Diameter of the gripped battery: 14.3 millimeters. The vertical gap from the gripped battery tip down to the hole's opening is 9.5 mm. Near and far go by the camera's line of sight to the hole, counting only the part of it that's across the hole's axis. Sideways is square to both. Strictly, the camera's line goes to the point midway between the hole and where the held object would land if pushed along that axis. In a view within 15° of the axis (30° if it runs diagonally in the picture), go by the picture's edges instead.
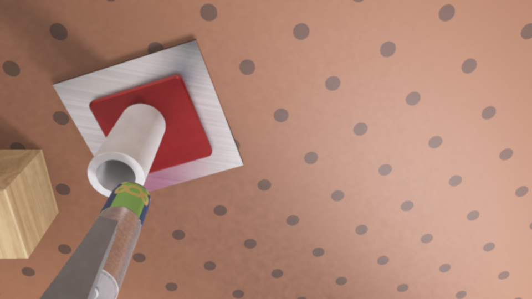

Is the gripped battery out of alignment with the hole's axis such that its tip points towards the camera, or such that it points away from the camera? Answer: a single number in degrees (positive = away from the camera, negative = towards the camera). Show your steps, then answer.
If it were straight, the gripped battery would be seen about 38° from end-on
It's seen about 30° from end-on
Its tail end leans 38 - 30 = 8° towards the camera, so its tip points away from the camera
So: +8

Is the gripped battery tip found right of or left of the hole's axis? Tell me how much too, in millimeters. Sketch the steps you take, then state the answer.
Tip at [130, 198], hole at [115, 176]
Gap along the axis ≈ 9.5 mm
Pushed straight in, it lands at [136, 184]
Its miss has a component of 22.5 px right
Scale that way ≈ 2.69 px/mm
Offset = 22.5 / 2.69 = 8.4 mm
So: right, 8.4 mm

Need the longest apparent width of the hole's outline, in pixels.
40 px

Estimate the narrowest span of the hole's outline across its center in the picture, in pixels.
32 px

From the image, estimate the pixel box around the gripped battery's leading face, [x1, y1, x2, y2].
[110, 181, 150, 215]

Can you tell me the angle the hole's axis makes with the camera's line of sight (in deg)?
36°

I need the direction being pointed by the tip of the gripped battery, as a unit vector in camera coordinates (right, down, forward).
[-0.10, -0.36, 0.93]

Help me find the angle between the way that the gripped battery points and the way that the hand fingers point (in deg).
8°

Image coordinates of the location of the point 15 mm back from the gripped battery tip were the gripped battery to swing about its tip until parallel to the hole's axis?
[120, 224]
